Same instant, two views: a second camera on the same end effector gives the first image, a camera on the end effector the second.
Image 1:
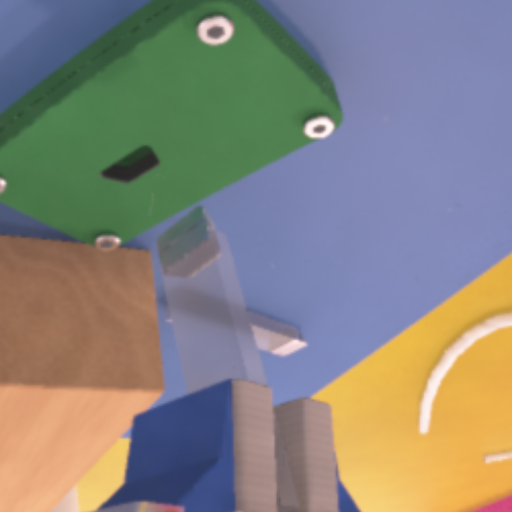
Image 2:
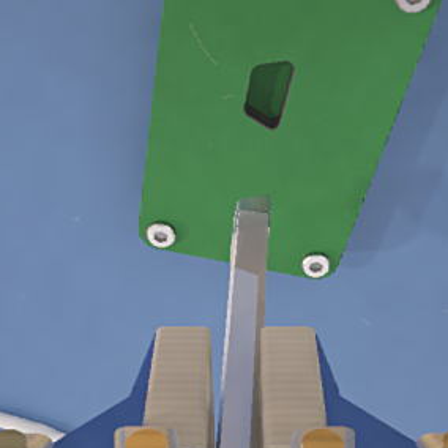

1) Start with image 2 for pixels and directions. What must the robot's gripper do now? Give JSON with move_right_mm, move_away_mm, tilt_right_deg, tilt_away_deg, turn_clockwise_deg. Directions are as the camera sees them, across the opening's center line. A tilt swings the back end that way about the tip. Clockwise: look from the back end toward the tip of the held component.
{"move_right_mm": 1.2, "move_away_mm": -12.7, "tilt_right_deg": -1, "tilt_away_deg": -8, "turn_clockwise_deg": 5}

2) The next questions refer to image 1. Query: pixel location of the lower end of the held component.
(187, 227)

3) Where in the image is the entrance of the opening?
(132, 166)

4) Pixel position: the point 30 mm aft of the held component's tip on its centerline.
(220, 362)

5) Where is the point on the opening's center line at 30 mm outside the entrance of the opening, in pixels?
(142, 287)

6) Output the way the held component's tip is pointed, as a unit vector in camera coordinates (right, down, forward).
[-0.23, -0.86, 0.45]

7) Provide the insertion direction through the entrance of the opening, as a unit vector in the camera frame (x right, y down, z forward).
[-0.14, -0.92, 0.37]

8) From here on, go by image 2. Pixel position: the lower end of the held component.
(250, 217)

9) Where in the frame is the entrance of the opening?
(267, 94)

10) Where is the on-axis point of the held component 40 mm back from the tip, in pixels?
(238, 407)

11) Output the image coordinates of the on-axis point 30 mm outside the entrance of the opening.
(261, 179)

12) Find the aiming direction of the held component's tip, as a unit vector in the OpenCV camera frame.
[0.05, -0.80, 0.60]

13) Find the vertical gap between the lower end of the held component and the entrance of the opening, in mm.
23 mm

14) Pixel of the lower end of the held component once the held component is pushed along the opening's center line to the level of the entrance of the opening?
(256, 153)

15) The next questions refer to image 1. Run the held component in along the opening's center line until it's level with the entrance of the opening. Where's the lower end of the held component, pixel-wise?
(176, 137)

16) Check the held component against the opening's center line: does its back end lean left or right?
right

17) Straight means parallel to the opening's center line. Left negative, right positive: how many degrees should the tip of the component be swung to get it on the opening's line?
5°

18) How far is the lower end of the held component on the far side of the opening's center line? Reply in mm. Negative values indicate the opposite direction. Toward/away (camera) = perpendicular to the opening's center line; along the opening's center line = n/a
-8
